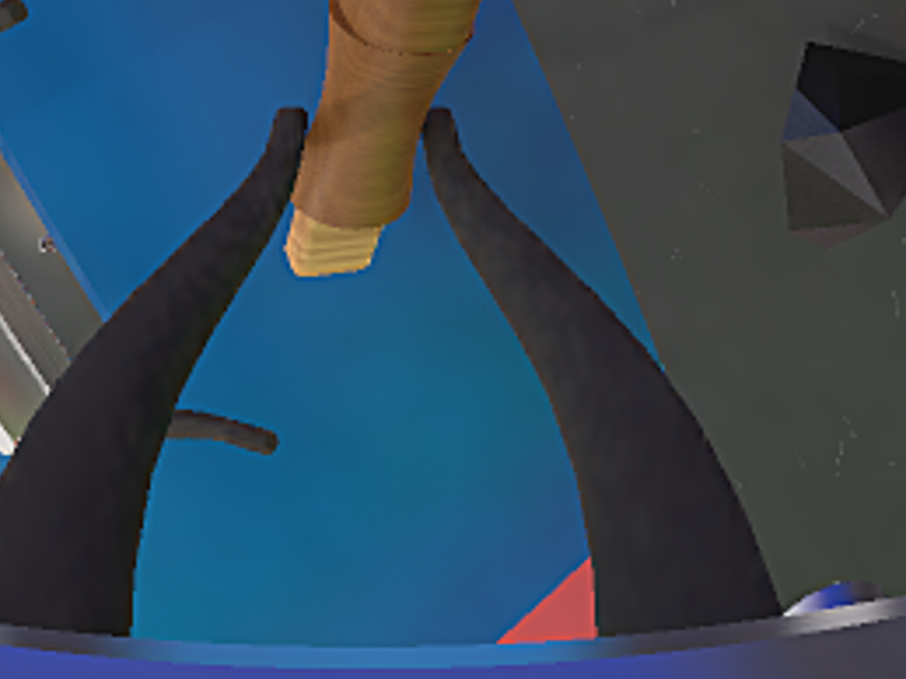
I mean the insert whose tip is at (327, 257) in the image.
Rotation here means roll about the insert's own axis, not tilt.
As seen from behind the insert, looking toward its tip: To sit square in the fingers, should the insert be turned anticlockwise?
No

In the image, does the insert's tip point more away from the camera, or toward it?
Away
